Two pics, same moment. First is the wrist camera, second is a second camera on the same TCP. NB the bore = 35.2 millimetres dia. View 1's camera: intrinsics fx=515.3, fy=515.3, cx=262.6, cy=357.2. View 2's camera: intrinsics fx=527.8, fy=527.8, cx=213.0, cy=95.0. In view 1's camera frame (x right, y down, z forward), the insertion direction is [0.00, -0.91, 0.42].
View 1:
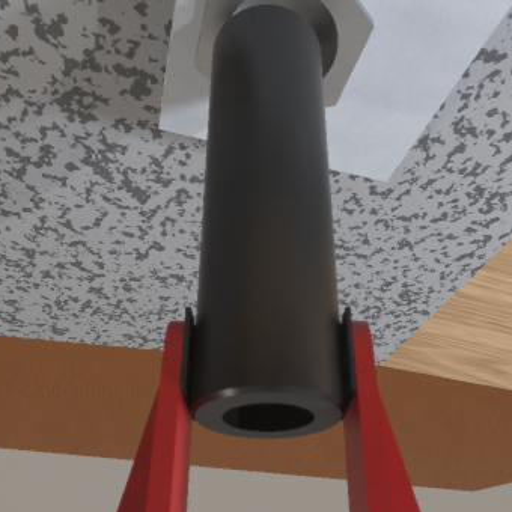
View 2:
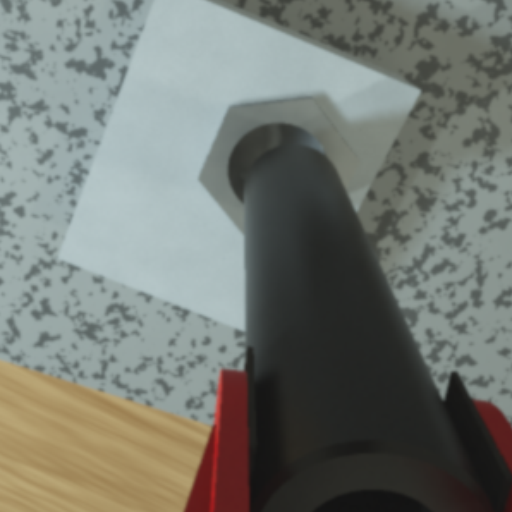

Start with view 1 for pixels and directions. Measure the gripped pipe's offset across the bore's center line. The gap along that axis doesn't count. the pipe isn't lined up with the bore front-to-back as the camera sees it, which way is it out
forward, toward the camera
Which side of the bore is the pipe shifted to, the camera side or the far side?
The camera side, 2.6 mm.
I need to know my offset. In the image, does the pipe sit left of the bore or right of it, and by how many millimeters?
Left of it, 4.4 mm
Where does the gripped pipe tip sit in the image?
(266, 60)
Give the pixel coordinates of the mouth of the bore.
(281, 48)
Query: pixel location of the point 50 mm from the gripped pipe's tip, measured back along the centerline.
(267, 190)
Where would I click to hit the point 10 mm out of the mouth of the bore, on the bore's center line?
(281, 69)
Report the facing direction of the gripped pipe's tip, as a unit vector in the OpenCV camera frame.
[0.00, -0.91, 0.42]
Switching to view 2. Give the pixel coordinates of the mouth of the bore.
(277, 170)
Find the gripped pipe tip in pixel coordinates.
(292, 190)
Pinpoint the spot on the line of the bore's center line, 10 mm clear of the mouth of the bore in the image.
(279, 182)
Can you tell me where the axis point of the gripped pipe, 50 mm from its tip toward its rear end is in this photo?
(311, 276)
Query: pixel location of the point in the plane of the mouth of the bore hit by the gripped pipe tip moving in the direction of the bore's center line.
(289, 178)
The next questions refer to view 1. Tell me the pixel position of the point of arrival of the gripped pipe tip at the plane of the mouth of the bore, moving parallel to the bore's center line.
(266, 40)
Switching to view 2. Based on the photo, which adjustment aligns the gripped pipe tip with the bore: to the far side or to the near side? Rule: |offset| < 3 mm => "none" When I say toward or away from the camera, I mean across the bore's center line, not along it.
near side
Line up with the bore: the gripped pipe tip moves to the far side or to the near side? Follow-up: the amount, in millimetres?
near side, 3.7 mm
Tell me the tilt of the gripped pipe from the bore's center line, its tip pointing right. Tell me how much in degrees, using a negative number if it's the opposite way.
0.0
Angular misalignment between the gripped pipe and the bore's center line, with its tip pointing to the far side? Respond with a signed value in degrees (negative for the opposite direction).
0.0
